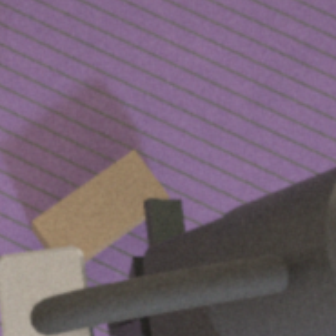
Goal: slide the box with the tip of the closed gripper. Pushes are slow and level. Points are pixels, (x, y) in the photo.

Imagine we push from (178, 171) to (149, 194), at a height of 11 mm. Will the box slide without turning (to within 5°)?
Yes
